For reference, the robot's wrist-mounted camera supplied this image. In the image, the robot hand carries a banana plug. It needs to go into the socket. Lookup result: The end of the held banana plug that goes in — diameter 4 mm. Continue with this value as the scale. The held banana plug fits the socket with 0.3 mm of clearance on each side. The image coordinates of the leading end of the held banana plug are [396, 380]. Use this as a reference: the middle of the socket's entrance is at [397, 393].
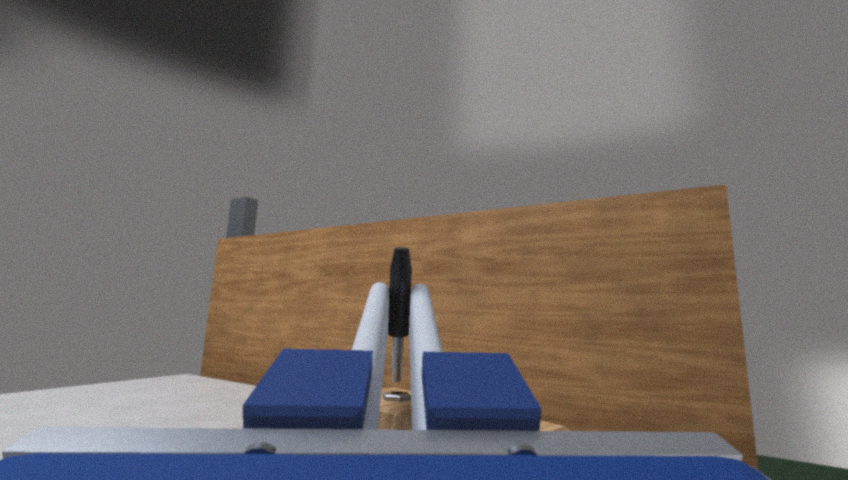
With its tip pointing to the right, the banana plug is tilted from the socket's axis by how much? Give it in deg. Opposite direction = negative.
0
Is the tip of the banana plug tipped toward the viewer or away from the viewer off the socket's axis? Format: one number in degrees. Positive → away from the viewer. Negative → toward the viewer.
19
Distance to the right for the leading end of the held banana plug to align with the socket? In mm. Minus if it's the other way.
0.3
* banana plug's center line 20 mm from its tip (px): [398, 328]
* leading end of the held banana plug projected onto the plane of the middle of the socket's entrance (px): [396, 391]
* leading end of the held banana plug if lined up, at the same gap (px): [397, 381]
